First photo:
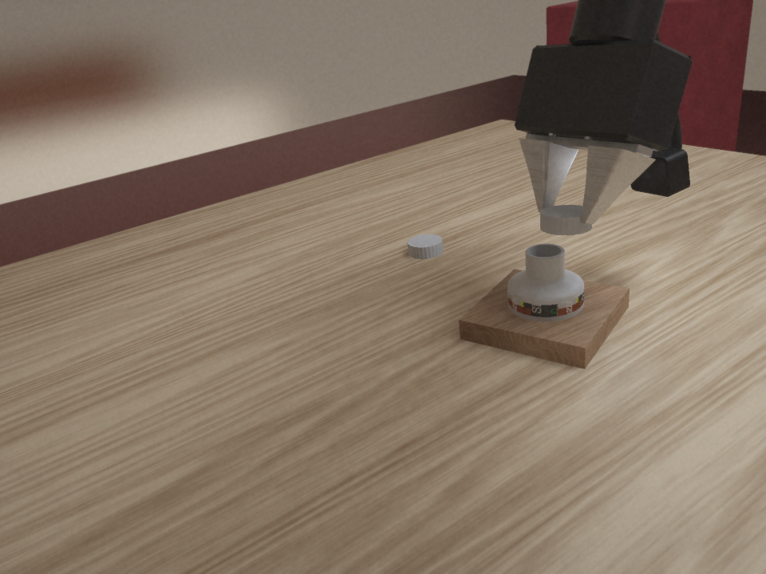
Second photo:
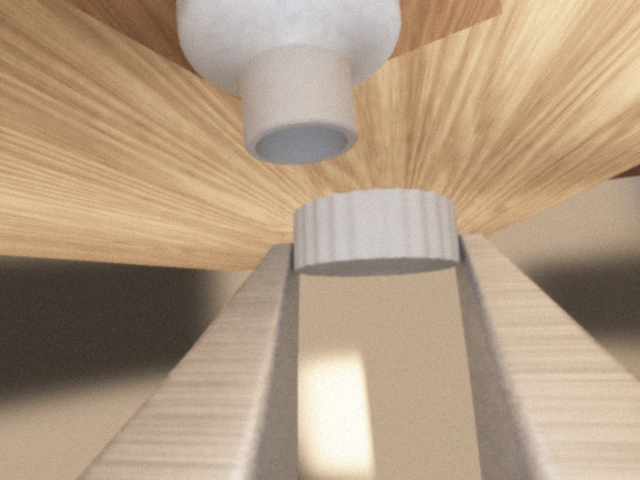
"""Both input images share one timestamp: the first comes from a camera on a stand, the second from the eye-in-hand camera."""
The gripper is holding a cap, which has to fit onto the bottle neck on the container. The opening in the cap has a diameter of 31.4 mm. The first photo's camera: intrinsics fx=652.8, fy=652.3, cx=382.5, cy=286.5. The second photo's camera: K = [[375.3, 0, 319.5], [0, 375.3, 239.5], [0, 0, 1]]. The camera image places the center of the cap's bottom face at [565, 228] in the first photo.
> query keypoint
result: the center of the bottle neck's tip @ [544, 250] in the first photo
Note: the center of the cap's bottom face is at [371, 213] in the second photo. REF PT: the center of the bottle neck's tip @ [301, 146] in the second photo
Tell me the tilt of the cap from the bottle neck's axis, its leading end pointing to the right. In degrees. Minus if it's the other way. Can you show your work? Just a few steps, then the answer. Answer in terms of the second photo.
Leading end at [371, 213]
10 mm back along its center line: [374, 255]
If it were straight, that would be at [376, 255]
The difference has a component of 2.8 px to the left
At about 4.32 px/mm, that's 2.8 / 4.32 = 0.6 mm
Its rear end leans asin(0.6 / 10) = 3° that way, so its leading end points to the right
Answer: 3
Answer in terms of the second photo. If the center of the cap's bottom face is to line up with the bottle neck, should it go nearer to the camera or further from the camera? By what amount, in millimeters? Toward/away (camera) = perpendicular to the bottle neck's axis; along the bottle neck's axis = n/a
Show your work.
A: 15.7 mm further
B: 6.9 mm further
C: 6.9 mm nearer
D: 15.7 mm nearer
The second photo: leading end at [371, 213], bottle neck at [301, 146]
The first photo: leading end at [565, 228], bottle neck at [544, 250]
Let g be the gap along the axis, d the offset away from the second photo's camera, and s the offset to the right in the second photo
s ≈ 15.6 mm
In the second photo it looks 16.8 mm out along the axis: 0.93 g + 0.37 d - 0.03 s = 16.8
In the first photo it looks 15.4 mm across the axis (right is positive): -0.76 d + 0.65 s = 15.4
Solving: g = 21.3 mm, d = -6.9 mm
Answer: B
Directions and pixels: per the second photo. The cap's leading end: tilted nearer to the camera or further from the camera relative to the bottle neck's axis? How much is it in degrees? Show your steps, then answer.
Leading end at [371, 213]
10 mm back along its center line: [374, 255]
If it were straight, that would be at [376, 255]
The difference has a component of 0.3 px nearer to the camera
At about 0.49 px/mm, that's 0.3 / 0.49 = 0.6 mm
Its rear end leans asin(0.6 / 10) = 3° that way, so its leading end points further from the camera
Answer: further, 3 degrees
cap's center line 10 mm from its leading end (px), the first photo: [566, 215]
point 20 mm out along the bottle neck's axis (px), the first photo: [544, 226]
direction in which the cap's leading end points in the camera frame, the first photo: [0.09, 0.93, 0.35]
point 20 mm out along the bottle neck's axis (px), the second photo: [308, 220]
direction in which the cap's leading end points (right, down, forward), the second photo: [-0.03, -0.98, 0.19]
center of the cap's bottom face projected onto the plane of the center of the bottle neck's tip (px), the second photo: [361, 128]
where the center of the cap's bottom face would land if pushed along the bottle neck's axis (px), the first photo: [565, 254]
